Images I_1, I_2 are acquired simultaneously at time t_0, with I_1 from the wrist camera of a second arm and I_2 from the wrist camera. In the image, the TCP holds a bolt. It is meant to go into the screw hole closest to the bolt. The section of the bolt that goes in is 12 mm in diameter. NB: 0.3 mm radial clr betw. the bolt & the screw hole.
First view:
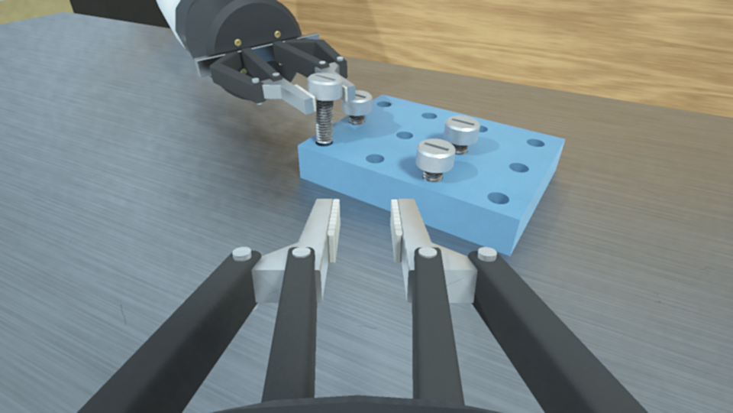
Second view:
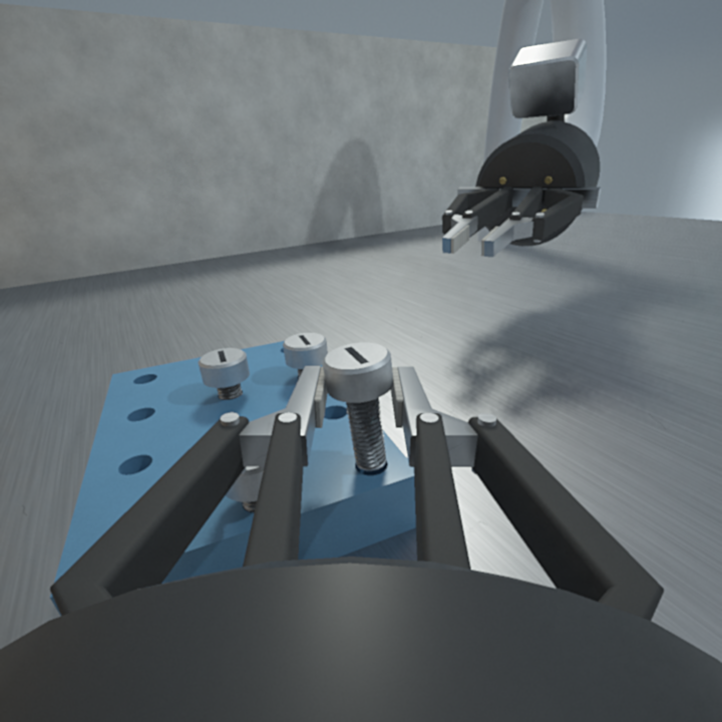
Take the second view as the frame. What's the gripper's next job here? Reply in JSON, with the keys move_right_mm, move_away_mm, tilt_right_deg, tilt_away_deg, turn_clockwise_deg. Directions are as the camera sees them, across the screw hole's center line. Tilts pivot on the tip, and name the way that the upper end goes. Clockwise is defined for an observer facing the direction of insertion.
{"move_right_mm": 0.0, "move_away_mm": 0.0, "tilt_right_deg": 4, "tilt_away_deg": 0, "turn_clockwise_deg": 0}
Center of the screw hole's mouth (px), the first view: x=324, y=142
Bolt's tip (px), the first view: x=324, y=140
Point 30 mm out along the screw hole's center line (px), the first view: x=322, y=101
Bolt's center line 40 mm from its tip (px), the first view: x=325, y=83
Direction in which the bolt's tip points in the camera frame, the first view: [-0.07, 0.84, 0.54]
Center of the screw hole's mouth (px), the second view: x=371, y=464
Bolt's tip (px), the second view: x=371, y=461
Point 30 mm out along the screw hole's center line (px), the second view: x=367, y=395
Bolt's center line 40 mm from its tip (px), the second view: x=357, y=365
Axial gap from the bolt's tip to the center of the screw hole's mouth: 1.7 mm
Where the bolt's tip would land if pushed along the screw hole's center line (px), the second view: x=371, y=464
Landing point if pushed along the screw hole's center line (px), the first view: x=324, y=142
